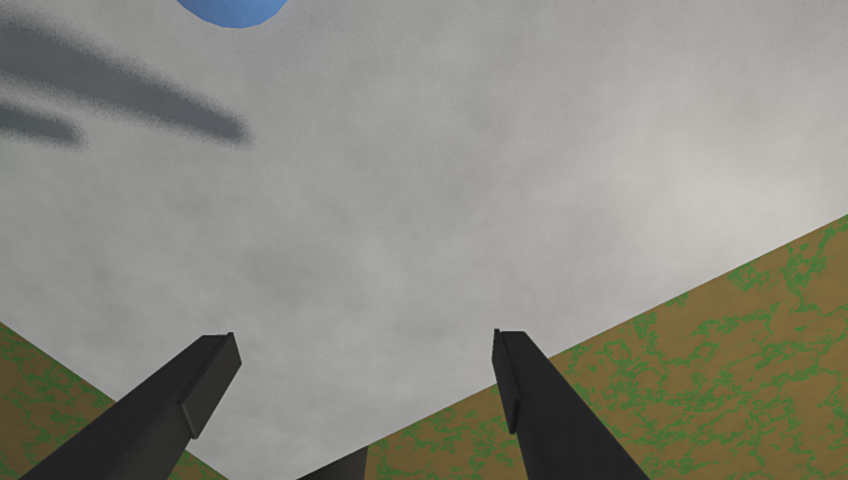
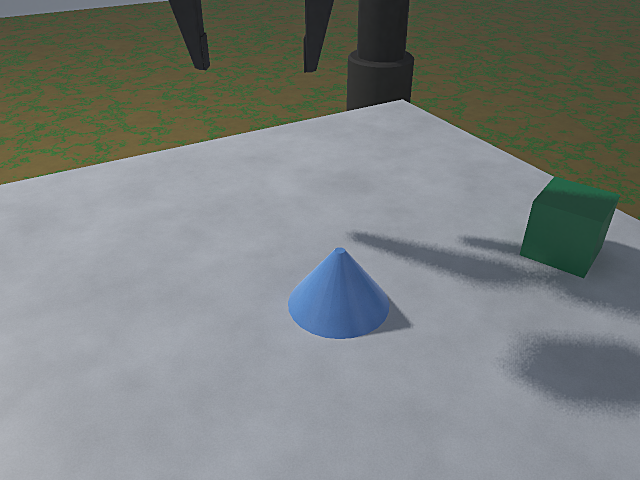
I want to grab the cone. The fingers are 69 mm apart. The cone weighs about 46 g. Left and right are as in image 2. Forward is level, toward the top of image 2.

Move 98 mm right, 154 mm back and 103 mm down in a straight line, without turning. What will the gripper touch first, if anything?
The cone
